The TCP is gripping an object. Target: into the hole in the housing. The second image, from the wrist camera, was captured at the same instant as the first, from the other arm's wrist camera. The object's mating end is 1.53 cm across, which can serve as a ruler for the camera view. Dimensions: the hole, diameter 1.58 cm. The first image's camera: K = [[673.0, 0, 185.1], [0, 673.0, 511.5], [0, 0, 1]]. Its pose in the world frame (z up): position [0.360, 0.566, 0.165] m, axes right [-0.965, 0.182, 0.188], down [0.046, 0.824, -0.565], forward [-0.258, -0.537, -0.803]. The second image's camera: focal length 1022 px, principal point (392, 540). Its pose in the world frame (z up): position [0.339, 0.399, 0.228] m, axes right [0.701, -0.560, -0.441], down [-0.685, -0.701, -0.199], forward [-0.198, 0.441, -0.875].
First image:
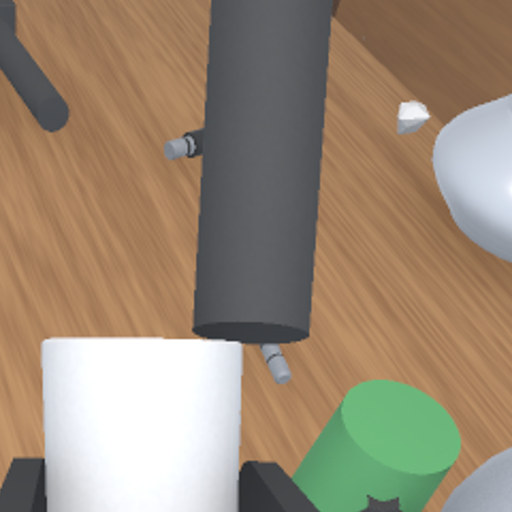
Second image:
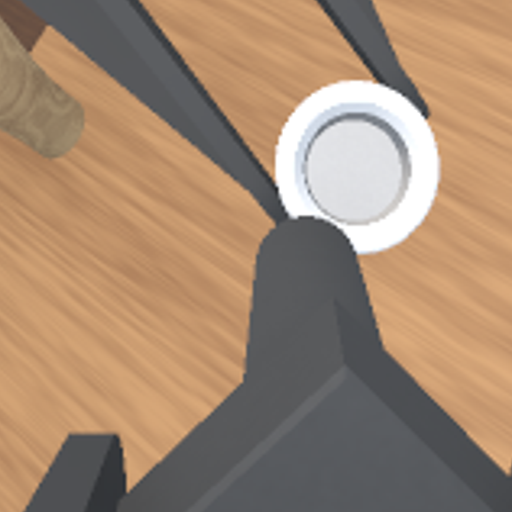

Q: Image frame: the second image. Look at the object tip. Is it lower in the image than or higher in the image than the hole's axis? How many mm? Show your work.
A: Tip at (307, 268), hole at (357, 169)
Gap along the axis ≈ 1.3 mm
Pushed straight in, it lands at (307, 267)
Its miss has a component of 97.9 px down in the image
Scale that way ≈ 7.07 px/mm
Offset = 97.9 / 7.07 = 13.8 mm
Final answer: 13.8 mm lower
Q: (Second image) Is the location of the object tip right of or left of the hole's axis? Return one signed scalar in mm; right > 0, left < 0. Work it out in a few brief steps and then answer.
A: Tip at (307, 268), hole at (357, 169)
Gap along the axis ≈ 1.3 mm
Pushed straight in, it lands at (307, 267)
Its miss has a component of 52.3 px left
Scale that way ≈ 6.79 px/mm
Offset = 52.3 / 6.79 = 7.7 mm
Final answer: -7.7
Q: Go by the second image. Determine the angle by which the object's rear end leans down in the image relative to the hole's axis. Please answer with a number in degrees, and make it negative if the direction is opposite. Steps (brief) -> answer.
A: Tip at (307, 268)
50 mm back along its center line: (317, 378)
If it were straight, that would be at (298, 307)
The difference has a component of 71.2 px down in the image
At about 9.65 px/mm, that's 71.2 / 9.65 = 7.4 mm
Its rear end leans asin(7.4 / 50) = 9° that way, so its tip points up in the image
Final answer: +9
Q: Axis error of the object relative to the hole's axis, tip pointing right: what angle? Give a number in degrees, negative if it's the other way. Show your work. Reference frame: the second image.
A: Tip at (307, 268)
50 mm back along its center line: (317, 378)
If it were straight, that would be at (298, 307)
The difference has a component of 16.9 px right
At about 9.66 px/mm, that's 16.9 / 9.66 = 1.7 mm
Its rear end leans asin(1.7 / 50) = 2° that way, so its tip points left
Final answer: -2
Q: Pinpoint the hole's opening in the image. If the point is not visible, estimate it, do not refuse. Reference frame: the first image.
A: (142, 341)
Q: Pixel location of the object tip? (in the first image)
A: (250, 334)
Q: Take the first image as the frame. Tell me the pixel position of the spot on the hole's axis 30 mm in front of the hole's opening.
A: (142, 60)
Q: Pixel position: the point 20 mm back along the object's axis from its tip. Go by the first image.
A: (260, 176)
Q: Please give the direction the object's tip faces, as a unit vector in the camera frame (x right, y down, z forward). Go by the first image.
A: [-0.06, 1.00, 0.08]
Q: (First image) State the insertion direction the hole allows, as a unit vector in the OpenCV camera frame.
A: [-0.01, 0.98, 0.22]
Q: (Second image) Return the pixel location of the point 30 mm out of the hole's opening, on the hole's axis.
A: (365, 167)
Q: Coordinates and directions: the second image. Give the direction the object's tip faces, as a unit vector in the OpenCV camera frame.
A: [-0.09, -0.47, 0.88]
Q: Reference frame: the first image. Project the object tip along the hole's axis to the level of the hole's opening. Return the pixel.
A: (250, 344)
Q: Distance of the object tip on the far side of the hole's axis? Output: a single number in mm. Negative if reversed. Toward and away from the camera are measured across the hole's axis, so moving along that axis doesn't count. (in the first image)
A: +8.4
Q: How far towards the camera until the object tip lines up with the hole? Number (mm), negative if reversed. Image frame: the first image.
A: +8.4
